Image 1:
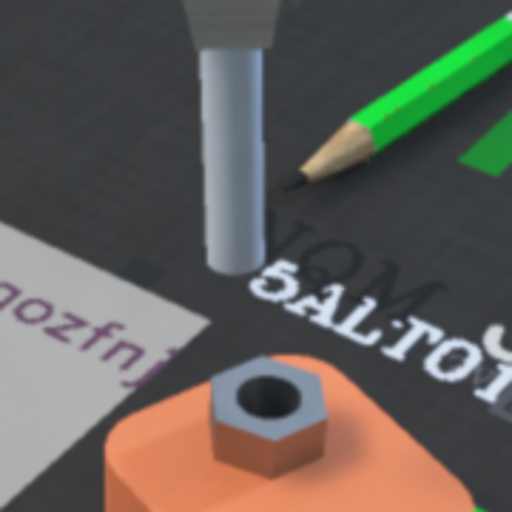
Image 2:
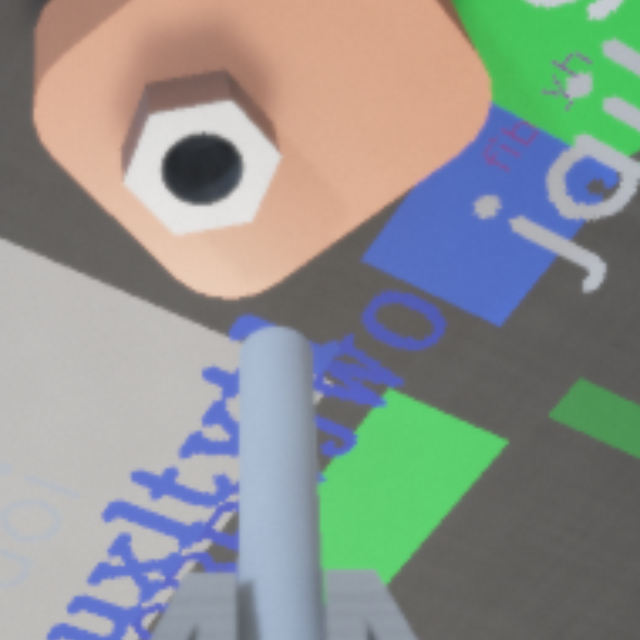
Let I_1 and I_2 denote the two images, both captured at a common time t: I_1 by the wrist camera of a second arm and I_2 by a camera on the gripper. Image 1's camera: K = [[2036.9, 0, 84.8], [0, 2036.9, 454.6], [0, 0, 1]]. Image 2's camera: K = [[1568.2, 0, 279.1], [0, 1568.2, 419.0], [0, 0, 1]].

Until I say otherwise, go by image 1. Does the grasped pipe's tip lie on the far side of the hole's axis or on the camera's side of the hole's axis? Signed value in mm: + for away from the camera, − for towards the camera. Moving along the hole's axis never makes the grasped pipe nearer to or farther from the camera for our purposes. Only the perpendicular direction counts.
-5.2

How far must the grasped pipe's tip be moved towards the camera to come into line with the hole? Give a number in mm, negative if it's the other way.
-5.2

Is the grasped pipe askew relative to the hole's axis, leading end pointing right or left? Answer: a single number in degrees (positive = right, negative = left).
4

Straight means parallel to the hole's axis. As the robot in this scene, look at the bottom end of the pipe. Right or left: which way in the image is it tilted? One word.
right

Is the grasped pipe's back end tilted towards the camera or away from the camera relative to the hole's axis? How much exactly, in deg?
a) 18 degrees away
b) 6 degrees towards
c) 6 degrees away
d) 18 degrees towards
c

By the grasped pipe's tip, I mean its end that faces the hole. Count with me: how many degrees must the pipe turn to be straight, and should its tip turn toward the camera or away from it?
6 degrees, away from the camera.
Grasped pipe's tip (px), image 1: [235, 259]
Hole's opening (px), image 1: [268, 397]
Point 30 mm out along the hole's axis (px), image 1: [281, 228]
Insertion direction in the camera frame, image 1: [0.00, 0.73, 0.69]
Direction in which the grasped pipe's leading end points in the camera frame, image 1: [0.07, 0.80, 0.60]
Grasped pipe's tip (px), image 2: [276, 354]
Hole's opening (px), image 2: [202, 169]
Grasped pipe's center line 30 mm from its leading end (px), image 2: [280, 576]
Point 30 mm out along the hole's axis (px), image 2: [226, 320]
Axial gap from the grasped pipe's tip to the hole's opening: 28.4 mm
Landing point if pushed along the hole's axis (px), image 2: [247, 211]
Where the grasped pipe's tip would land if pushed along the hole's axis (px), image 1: [226, 418]
